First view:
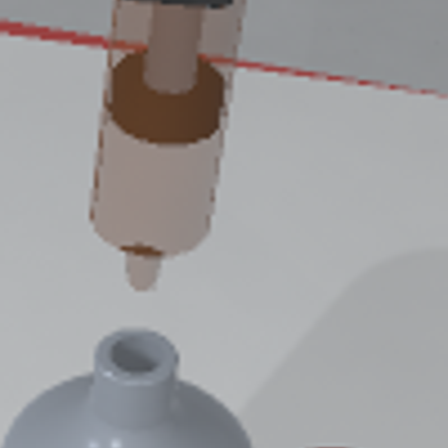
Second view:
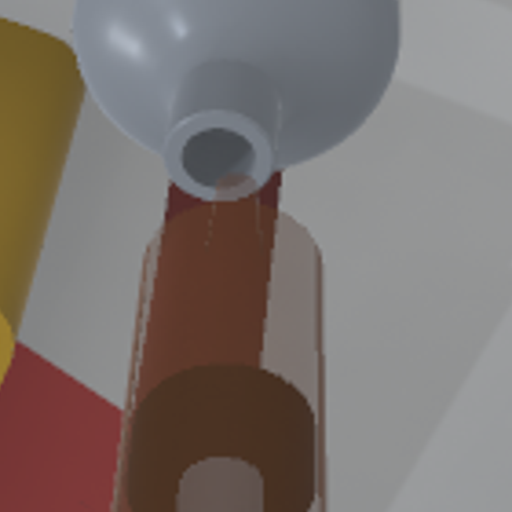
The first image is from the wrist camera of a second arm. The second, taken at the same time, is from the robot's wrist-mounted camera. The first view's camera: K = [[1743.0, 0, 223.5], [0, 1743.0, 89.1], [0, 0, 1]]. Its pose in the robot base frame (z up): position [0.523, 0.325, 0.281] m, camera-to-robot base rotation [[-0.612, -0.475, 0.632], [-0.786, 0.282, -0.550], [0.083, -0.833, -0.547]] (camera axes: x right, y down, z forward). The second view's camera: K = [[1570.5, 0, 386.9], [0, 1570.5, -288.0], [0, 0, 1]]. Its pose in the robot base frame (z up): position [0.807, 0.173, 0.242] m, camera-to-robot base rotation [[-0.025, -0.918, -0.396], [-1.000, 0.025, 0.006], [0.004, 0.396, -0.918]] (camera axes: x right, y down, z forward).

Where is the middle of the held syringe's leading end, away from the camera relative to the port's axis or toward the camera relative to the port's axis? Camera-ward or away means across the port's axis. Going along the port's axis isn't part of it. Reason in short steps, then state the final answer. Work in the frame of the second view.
The second view: leading end at (237, 189), port at (218, 158)
The first view: leading end at (141, 281), port at (136, 354)
Let g be the gap along the axis, d the offset away from the second view's camera, and s the offset to the right in the second view
s ≈ 2.5 mm
In the second view it looks 3.0 mm out along the axis: 0.64 g + 0.77 d - 0.01 s = 3.0
In the first view it looks 11.4 mm out along the axis: 0.74 g - 0.59 d + 0.32 s = 11.4
Solving: g = 10.5 mm, d = -4.8 mm
Answer: Toward
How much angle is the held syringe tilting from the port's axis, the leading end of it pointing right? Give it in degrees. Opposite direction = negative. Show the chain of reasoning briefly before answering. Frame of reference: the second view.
Leading end at (237, 189)
30 mm back along its center line: (225, 412)
If it were straight, that would be at (210, 408)
The difference has a component of 15.7 px right
At about 10.82 px/mm, that's 15.7 / 10.82 = 1.5 mm
Its tail end leans asin(1.5 / 30) = 3° that way, so its leading end points left
Answer: -3
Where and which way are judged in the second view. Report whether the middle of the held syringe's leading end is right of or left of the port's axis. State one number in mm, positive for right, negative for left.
2.5
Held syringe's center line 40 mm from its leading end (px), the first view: (170, 68)
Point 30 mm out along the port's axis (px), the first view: (148, 203)
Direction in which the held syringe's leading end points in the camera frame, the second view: [-0.05, -0.41, 0.91]
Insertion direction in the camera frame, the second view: [0.00, -0.40, 0.92]
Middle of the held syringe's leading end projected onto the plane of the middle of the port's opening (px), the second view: (244, 128)
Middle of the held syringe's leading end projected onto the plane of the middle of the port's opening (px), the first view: (138, 332)
